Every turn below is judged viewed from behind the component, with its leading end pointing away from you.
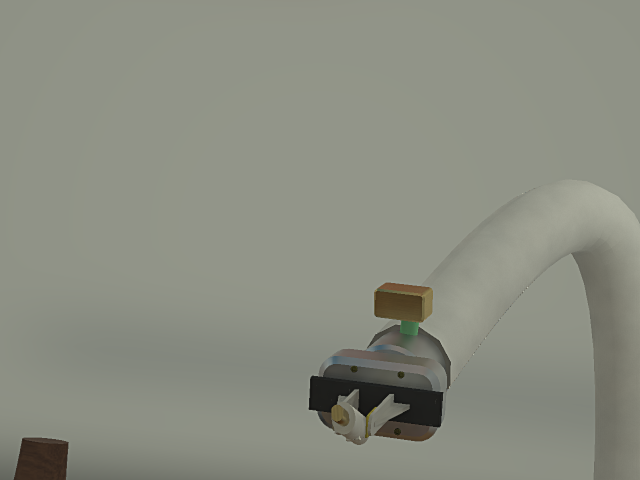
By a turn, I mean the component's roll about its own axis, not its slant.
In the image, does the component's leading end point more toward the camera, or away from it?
toward
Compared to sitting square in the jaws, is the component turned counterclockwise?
no
